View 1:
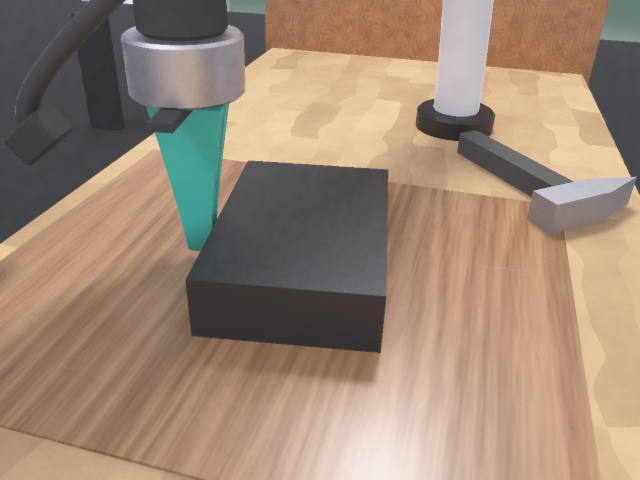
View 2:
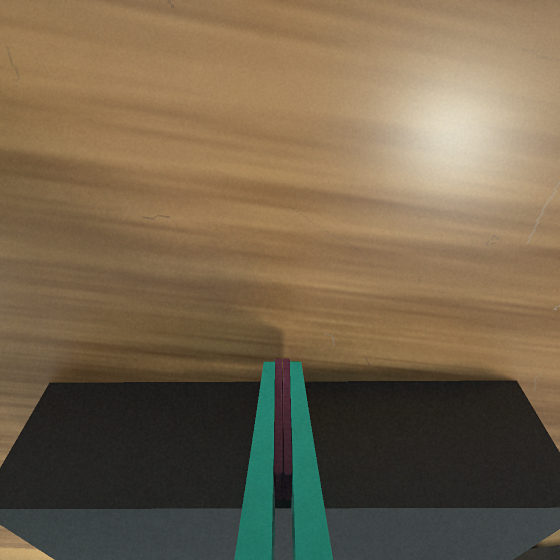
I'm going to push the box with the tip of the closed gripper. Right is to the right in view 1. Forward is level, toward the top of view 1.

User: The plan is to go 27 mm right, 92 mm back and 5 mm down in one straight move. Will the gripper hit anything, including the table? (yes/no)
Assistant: yes
